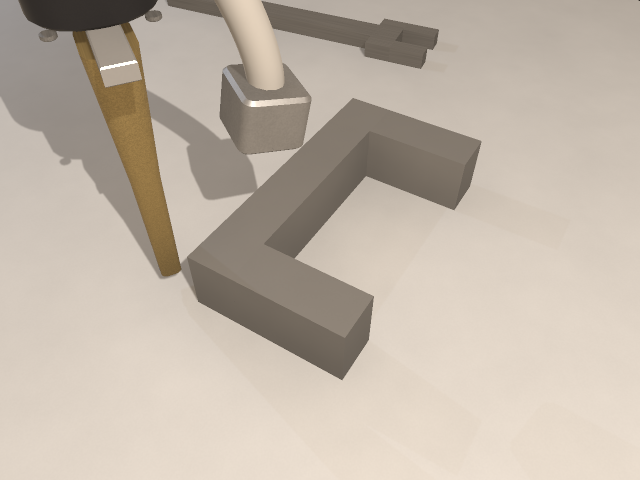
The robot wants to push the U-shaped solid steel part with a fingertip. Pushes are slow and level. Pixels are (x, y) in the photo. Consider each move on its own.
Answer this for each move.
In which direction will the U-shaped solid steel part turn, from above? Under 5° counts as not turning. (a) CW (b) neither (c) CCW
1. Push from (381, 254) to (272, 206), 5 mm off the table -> a
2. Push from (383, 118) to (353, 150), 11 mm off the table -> b
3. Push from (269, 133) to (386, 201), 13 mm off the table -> a
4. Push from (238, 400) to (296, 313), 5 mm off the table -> b
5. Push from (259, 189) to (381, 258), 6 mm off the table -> c
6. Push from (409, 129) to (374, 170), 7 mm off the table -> b
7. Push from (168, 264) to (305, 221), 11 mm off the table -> c
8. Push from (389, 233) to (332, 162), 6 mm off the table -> c
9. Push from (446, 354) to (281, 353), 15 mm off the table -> a
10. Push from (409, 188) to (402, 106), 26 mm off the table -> c
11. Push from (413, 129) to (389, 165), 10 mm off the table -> b
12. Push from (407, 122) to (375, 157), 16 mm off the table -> b
